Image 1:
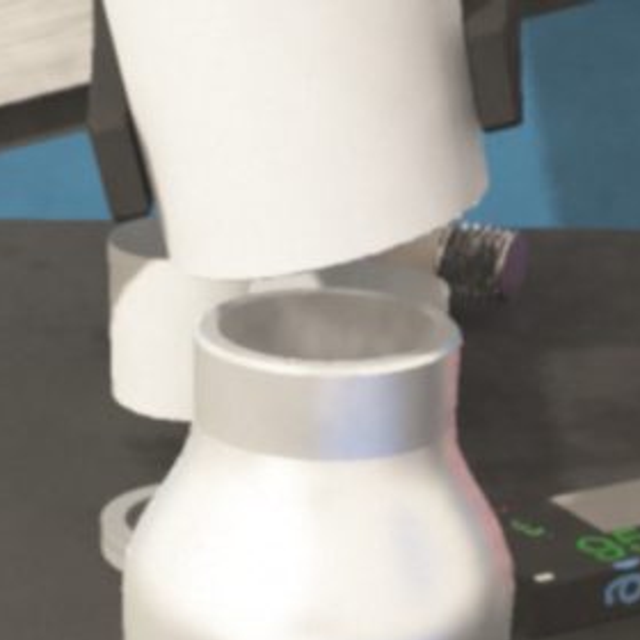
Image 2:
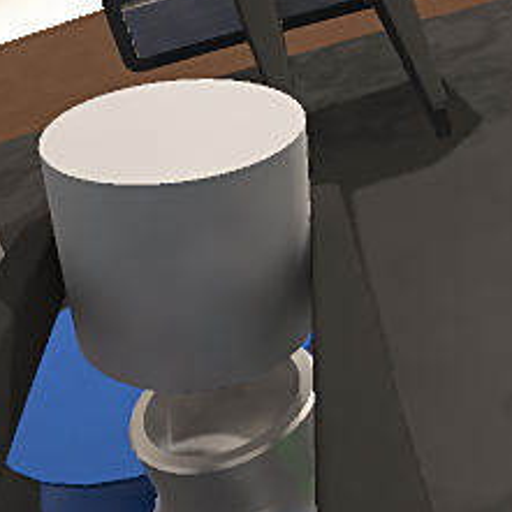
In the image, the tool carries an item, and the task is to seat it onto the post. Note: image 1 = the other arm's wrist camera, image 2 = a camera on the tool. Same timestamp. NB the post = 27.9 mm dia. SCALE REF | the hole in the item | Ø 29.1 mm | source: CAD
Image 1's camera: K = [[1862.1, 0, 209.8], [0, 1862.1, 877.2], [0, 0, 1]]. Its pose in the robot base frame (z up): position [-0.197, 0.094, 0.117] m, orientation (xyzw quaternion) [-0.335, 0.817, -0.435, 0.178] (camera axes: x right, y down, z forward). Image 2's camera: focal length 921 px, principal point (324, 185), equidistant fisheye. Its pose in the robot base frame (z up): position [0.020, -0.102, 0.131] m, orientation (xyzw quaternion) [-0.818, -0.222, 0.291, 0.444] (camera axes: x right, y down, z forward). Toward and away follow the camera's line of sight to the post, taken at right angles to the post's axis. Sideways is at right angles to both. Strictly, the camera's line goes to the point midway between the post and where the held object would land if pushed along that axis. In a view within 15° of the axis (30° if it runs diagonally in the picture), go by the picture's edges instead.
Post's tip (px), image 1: (326, 325)
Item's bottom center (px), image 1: (327, 221)
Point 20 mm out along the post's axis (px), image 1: (333, 123)
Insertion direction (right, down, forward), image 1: [0.00, 0.83, 0.56]
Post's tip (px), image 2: (220, 397)
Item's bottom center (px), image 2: (195, 318)
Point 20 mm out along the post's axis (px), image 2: (167, 279)
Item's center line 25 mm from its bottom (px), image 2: (173, 146)
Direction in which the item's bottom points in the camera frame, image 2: [0.04, 0.90, 0.44]
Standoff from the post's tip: 11.4 mm
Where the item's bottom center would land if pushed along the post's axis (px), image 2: (224, 382)
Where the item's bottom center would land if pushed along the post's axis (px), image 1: (323, 335)
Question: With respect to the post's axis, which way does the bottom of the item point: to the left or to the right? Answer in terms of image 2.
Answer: Left
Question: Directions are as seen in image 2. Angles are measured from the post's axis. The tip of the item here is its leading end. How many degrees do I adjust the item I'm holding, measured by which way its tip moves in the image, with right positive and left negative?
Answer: 13.3°
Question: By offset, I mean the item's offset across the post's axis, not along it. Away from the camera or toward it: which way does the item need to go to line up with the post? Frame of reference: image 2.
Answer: toward
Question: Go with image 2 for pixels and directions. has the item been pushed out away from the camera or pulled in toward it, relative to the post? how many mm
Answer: pushed out away from the camera, 3.0 mm
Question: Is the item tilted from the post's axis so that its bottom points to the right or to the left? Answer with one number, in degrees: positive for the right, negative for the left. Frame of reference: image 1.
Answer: 14.0
